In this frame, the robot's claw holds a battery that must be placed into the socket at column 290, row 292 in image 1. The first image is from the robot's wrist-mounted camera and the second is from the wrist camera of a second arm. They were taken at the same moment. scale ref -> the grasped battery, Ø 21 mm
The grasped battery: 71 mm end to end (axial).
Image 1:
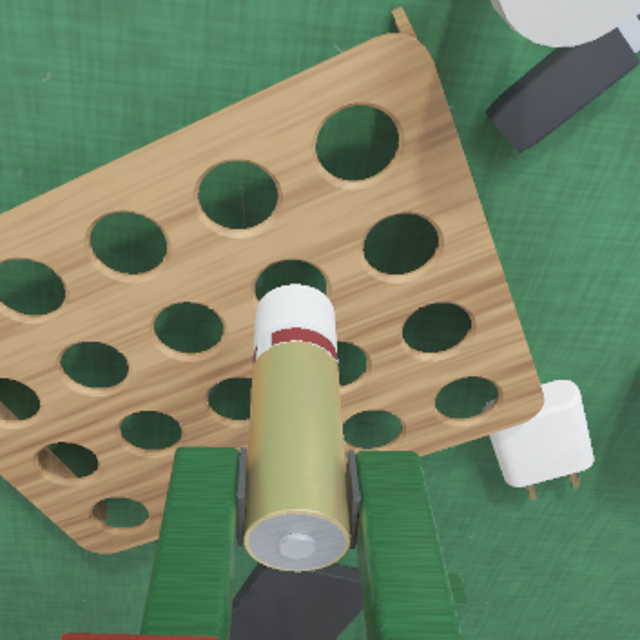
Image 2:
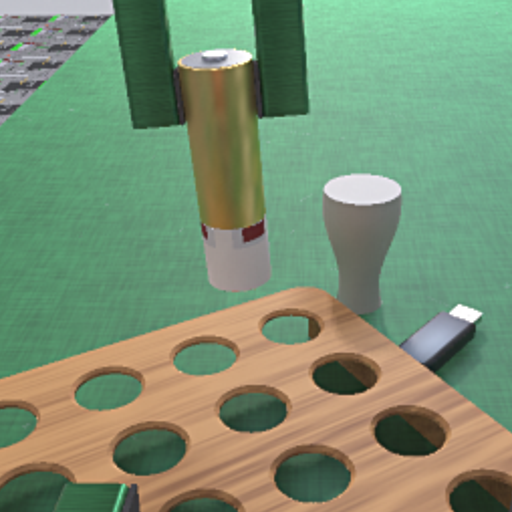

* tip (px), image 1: (294, 315)
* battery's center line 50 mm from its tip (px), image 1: (296, 462)
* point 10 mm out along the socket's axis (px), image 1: (292, 311)
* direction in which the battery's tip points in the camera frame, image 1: [0.02, -0.65, 0.76]
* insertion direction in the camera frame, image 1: [-0.03, -0.65, 0.76]
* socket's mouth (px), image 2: (253, 407)
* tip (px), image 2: (240, 276)
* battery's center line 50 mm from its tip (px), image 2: (223, 128)
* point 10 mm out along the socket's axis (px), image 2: (251, 384)
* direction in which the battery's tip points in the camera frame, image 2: [0.06, 0.80, 0.59]
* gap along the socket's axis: 38.9 mm
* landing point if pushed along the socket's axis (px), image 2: (246, 371)
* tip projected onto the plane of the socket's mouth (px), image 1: (288, 235)

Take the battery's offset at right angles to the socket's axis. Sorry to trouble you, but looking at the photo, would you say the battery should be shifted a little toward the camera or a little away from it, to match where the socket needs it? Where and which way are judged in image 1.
away

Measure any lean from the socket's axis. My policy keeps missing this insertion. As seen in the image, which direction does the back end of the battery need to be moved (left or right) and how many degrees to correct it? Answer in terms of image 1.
Right, 3 degrees

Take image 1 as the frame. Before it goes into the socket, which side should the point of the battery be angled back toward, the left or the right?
It should be angled back toward the left.
